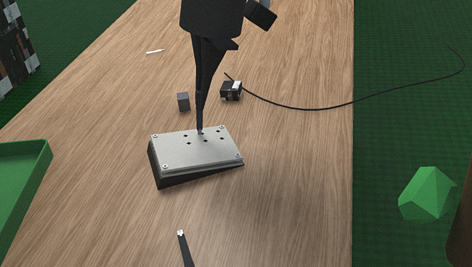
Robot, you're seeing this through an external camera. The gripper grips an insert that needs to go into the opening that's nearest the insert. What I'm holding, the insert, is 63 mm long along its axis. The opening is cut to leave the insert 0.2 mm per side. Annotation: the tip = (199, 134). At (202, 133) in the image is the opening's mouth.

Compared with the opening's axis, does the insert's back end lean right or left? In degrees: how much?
0 degrees

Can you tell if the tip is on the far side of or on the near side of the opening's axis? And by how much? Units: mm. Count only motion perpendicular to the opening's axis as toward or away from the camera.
Can't tell exactly from this view: probably between 6.0 mm to the near side and 4.0 mm to the far side. I'd look again from closer, or from another side.

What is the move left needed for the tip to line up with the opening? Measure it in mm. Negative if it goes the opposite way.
-3.2

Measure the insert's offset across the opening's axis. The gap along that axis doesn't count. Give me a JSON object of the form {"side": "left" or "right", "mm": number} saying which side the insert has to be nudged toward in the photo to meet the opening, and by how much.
{"side": "right", "mm": 3.2}

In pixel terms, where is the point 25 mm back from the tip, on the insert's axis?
(199, 117)

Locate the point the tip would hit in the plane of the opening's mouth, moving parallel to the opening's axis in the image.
(199, 134)
